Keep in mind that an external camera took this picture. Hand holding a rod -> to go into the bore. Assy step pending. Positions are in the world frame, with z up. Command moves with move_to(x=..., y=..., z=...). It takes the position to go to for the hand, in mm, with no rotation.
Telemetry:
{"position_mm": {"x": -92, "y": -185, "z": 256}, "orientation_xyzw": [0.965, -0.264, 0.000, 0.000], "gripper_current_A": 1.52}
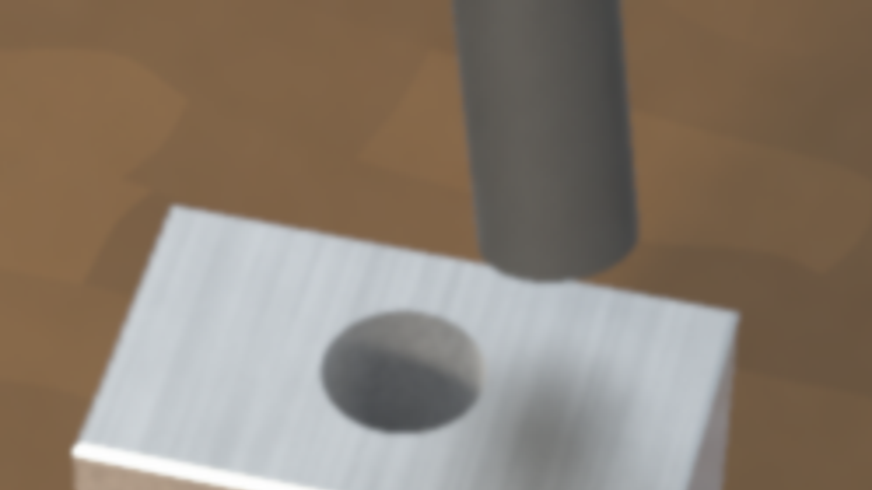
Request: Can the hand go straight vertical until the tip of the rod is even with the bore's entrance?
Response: move_to(x=-92, y=-185, z=239)
